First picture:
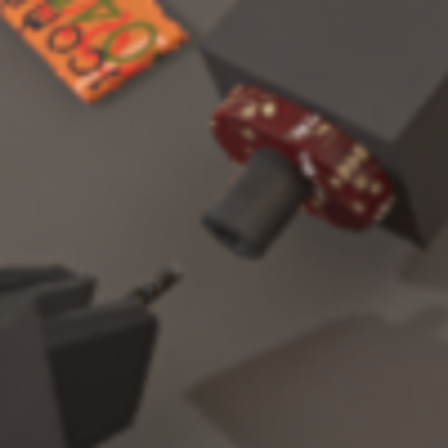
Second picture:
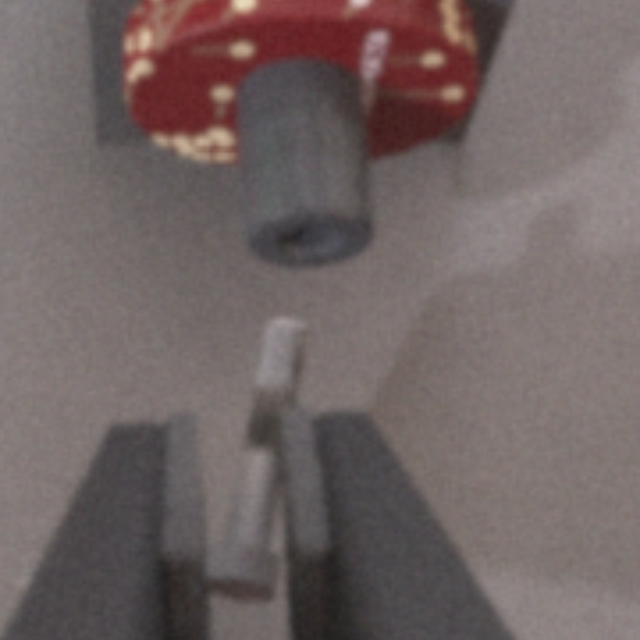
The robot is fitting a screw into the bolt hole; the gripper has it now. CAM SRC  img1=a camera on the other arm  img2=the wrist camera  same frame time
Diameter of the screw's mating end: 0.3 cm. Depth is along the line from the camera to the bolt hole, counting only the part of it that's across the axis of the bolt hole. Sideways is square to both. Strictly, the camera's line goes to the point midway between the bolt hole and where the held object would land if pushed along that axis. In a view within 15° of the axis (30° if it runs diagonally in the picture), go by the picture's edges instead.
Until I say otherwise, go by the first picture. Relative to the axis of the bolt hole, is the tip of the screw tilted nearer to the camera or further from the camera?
Nearer
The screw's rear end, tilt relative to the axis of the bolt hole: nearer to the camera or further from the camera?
Further
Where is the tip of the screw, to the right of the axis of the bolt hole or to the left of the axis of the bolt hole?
Left
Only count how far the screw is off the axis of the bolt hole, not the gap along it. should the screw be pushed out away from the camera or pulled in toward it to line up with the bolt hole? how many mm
pushed out away from the camera, 1 mm
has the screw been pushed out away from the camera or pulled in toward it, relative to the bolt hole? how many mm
pulled in toward the camera, 1 mm
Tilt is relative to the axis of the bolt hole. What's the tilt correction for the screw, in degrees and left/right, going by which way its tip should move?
11° left
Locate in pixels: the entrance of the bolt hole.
(229, 239)
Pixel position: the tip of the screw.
(177, 269)
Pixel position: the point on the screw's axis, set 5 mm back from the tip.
(146, 294)
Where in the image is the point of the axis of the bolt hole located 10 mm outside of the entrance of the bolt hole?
(181, 297)
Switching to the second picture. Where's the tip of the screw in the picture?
(289, 327)
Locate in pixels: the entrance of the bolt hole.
(309, 242)
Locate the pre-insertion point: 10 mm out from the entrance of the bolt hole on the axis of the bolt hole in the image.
(318, 371)
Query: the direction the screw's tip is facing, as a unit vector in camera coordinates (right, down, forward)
[0.16, -0.91, 0.39]
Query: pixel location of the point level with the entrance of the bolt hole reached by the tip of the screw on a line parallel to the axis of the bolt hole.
(283, 230)
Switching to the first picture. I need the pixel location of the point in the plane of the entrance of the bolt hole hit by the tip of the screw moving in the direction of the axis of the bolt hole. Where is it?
(213, 225)
